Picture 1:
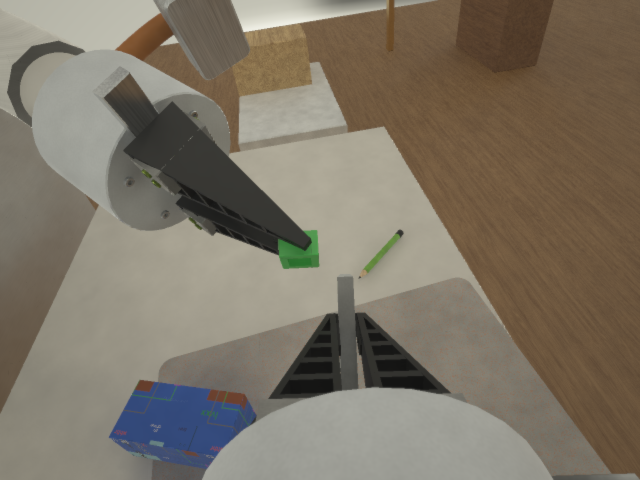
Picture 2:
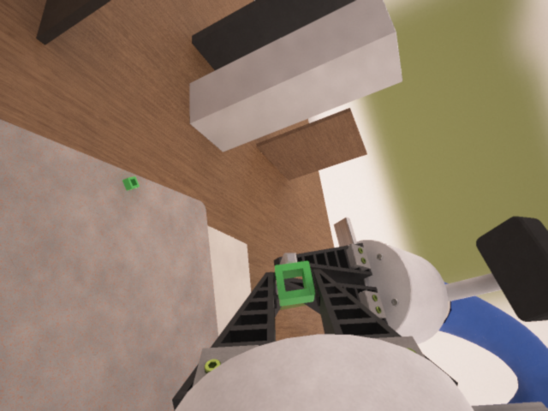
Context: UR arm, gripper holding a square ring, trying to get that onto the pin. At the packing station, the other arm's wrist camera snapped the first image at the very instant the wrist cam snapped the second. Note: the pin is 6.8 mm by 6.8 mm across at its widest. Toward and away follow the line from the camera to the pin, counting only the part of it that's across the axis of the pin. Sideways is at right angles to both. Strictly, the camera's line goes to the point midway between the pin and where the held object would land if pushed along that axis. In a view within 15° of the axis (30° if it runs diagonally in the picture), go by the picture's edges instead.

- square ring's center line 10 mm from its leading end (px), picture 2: (294, 280)
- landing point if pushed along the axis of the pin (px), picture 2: (291, 291)
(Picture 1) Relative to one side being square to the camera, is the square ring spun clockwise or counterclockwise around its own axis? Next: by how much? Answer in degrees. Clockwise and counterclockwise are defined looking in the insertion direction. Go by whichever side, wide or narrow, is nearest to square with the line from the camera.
3 deg clockwise
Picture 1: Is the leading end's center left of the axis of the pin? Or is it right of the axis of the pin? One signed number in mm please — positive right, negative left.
-19
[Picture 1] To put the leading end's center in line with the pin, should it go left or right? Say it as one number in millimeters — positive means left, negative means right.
-19
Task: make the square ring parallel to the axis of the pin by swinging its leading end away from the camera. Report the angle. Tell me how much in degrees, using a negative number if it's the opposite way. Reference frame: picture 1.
11
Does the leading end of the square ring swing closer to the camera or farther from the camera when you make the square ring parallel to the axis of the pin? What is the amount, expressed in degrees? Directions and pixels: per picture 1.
11 deg farther
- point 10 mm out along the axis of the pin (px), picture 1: (343, 251)
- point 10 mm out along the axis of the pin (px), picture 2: (295, 249)
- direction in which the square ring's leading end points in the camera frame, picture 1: [0.05, 0.92, -0.38]
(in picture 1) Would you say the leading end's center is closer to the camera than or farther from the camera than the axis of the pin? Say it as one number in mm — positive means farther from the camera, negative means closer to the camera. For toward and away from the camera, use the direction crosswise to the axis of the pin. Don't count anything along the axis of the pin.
3
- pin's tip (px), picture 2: (291, 257)
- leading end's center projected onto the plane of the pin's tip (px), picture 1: (300, 276)
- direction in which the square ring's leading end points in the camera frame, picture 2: [0.03, 0.53, 0.85]
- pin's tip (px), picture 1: (344, 274)
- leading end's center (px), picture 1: (299, 262)
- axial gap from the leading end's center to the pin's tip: 6 mm
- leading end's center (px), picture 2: (293, 287)
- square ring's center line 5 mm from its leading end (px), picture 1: (299, 251)
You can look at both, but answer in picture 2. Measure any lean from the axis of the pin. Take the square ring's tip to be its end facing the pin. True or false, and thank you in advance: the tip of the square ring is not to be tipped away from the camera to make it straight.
True
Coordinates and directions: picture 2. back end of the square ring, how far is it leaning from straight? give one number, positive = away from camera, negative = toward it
-7°
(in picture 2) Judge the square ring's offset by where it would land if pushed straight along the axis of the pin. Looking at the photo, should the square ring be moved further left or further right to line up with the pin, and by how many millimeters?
Further left, 8 mm
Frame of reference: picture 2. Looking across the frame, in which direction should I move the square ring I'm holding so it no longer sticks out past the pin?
To the left.
